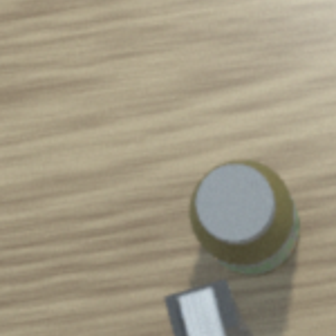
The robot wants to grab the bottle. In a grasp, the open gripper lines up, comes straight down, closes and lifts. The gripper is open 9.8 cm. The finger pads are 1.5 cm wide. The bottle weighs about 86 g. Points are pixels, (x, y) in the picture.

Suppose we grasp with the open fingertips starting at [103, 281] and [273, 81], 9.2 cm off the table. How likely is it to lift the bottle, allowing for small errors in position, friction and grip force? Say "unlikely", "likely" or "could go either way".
unlikely
